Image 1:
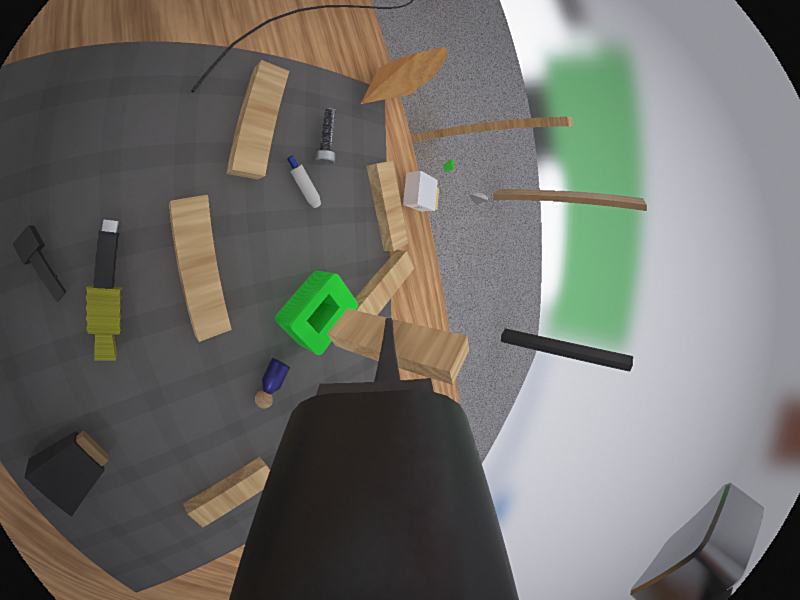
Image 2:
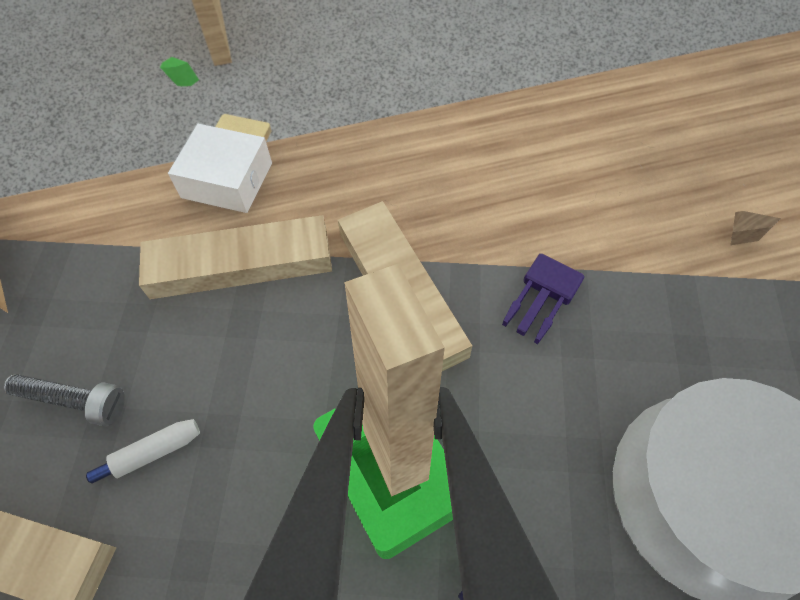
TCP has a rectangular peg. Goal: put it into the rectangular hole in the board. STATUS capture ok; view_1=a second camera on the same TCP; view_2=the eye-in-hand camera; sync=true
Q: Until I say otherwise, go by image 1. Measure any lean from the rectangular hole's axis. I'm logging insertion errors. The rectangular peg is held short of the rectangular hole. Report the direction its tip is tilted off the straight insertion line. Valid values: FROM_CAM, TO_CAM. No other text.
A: TO_CAM
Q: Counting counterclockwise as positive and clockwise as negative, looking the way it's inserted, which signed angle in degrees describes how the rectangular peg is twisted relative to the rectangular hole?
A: -6°
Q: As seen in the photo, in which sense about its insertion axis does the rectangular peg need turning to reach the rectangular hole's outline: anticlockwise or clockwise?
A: anticlockwise
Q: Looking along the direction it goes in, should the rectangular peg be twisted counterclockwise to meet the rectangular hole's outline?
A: Yes.
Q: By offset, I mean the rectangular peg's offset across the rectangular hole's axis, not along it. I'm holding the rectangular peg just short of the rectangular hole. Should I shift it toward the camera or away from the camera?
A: I should shift it toward the camera.
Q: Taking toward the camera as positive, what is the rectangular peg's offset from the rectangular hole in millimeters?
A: -2 mm
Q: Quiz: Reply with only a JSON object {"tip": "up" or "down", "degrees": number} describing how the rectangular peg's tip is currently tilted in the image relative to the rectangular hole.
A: {"tip": "down", "degrees": 2}
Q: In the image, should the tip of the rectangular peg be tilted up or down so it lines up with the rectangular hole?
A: up
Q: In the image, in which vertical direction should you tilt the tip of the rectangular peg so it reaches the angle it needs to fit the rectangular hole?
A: Up
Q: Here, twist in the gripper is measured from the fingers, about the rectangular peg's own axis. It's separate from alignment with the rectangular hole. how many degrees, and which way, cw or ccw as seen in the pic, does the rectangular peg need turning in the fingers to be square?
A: 23° cw
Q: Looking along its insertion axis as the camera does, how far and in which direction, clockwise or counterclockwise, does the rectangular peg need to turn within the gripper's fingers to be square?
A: It needs to turn 23° clockwise in the fingers.
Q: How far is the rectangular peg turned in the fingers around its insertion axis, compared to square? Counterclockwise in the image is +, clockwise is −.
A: 23°
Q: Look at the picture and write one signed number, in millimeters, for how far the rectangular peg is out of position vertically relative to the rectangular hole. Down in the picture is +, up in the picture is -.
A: +5 mm
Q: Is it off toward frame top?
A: No
